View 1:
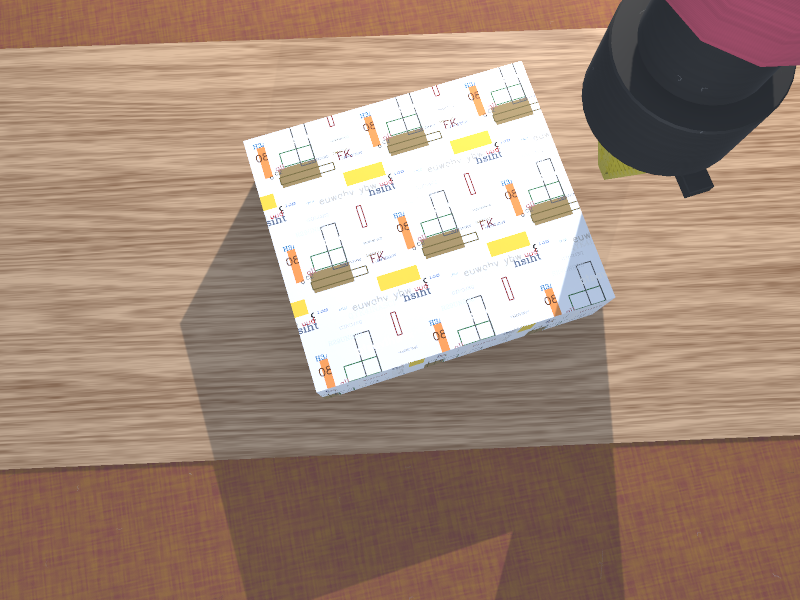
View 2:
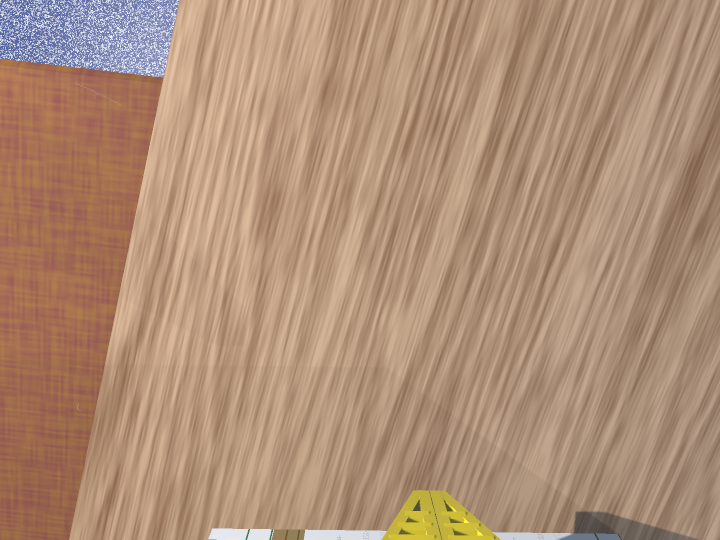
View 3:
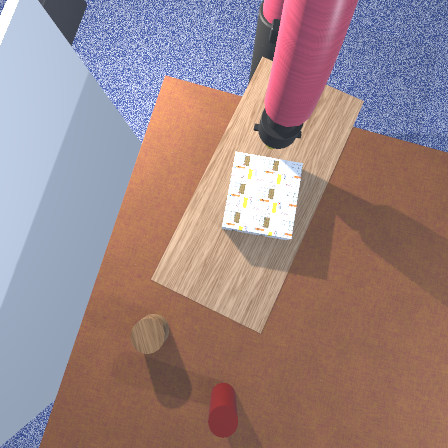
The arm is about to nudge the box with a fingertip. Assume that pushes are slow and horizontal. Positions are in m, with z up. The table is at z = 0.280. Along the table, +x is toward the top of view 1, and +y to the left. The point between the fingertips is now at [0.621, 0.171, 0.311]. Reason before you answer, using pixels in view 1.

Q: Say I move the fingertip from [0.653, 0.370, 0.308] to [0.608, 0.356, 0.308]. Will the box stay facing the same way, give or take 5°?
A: Center of mass: [423, 230]
Path: [243, 115] to [266, 193]
Looking along the push, its line passes 0.074 m right of the center of mass.
Pushing on the right turns it counterclockwise.
Answer: No.
